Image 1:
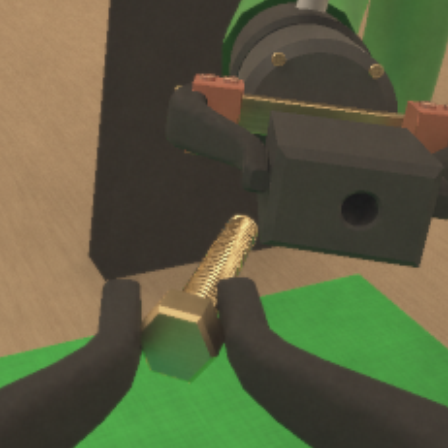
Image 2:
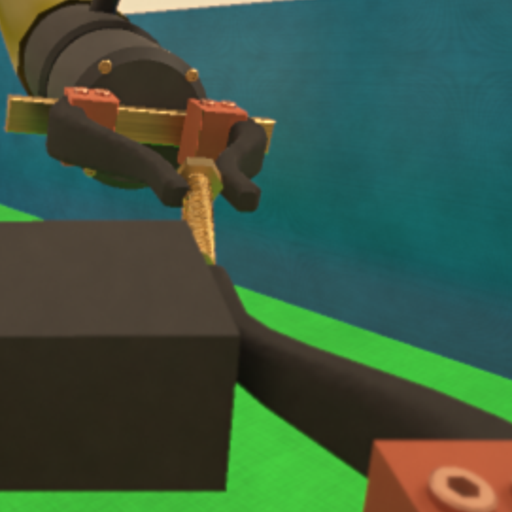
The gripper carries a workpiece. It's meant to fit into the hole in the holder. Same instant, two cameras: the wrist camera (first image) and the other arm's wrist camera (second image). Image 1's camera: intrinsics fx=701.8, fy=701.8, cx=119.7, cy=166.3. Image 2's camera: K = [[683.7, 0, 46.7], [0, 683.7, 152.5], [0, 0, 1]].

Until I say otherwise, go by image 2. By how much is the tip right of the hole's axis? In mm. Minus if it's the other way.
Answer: 26.6
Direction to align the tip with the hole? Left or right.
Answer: left
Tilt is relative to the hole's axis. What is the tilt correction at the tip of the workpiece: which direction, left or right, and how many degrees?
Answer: Right, 11°
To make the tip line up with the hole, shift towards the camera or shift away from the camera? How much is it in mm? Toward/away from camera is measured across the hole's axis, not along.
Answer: towards, 11.4 mm
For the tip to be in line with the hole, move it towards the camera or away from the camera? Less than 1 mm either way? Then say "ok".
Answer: towards
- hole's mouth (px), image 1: [360, 210]
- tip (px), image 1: [242, 230]
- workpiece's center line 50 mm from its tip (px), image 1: [185, 326]
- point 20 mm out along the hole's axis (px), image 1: [375, 242]
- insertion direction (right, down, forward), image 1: [0.16, -0.29, 0.94]
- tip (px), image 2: [197, 265]
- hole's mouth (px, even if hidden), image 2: [70, 276]
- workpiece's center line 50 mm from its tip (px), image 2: [197, 185]
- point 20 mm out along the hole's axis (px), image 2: [68, 234]
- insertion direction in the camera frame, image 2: [-0.01, 0.31, -0.95]
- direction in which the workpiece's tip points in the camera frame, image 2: [-0.21, 0.31, -0.93]
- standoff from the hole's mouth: 13.4 mm
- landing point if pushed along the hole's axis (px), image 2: [210, 295]
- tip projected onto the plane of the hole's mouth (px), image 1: [242, 210]
